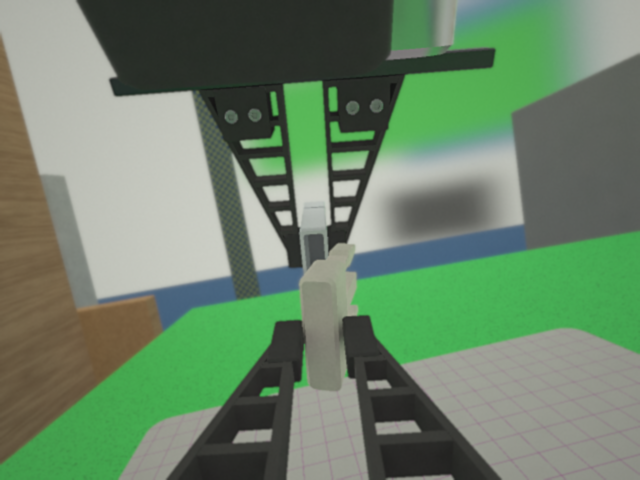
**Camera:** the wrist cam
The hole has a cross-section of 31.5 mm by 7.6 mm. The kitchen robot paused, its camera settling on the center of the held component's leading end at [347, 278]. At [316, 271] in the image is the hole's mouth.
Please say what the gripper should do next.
Tilt the held component's tail end 14° right and 7° farther from the camera, pivoting on its leading end. Shift the held component 12 mm left and 2 mm closer to the camera. Then push it straight in.

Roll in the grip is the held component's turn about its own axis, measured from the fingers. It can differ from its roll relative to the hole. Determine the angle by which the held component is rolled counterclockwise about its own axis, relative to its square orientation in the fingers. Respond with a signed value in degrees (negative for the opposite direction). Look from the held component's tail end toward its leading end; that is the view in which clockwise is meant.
-1

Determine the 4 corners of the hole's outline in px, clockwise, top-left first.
[303, 234], [323, 233], [328, 305], [310, 306]

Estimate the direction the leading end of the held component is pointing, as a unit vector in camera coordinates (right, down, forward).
[0.25, -0.28, 0.93]

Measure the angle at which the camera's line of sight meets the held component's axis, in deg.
25°

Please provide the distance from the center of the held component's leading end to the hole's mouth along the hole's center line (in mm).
4 mm

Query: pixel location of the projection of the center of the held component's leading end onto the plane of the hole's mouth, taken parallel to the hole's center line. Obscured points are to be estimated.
[346, 273]
